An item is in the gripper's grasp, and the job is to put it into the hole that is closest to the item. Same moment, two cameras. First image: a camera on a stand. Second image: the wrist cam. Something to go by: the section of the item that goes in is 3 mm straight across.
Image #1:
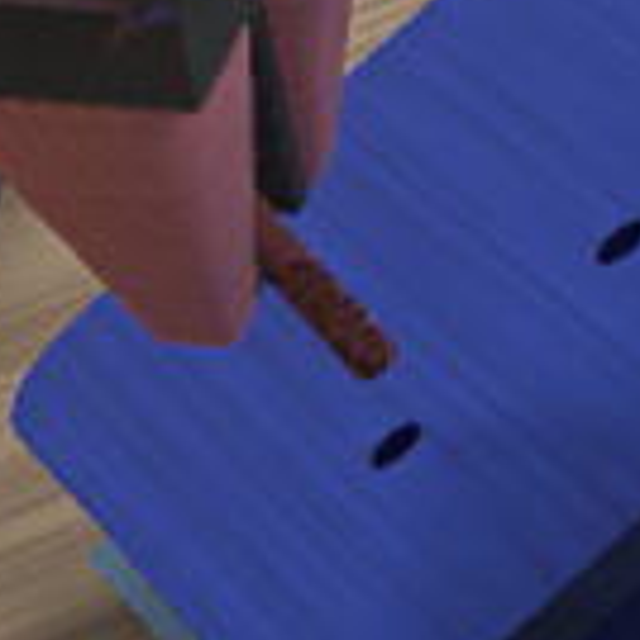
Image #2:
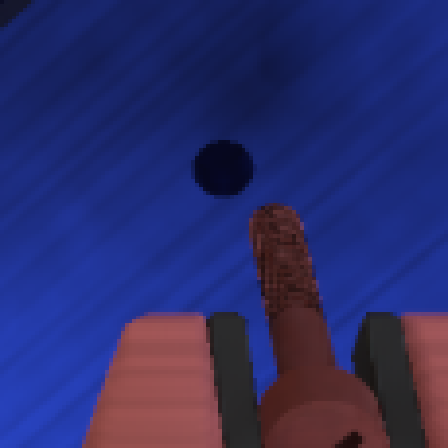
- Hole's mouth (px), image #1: (395, 445)
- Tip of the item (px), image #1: (378, 363)
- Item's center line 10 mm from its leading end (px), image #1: (266, 241)
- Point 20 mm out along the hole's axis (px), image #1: (174, 192)
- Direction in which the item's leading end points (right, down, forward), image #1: [0.63, 0.69, 0.35]
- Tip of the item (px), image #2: (275, 225)
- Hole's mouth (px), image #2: (223, 168)
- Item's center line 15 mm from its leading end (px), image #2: (319, 423)
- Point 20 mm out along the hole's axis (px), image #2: (284, 423)
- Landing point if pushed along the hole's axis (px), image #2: (263, 183)
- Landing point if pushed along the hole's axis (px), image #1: (420, 412)
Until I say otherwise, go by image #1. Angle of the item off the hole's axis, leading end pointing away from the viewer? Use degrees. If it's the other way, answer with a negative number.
1
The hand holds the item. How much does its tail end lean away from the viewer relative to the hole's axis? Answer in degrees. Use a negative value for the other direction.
-1
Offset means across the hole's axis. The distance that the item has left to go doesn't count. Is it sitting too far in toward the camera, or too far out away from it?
Too far out away from it
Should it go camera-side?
Yes.
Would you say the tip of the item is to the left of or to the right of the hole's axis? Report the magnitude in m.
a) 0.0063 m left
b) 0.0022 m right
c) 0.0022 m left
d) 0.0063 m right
b
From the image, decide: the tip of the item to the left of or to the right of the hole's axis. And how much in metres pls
Right, 0.0022 m
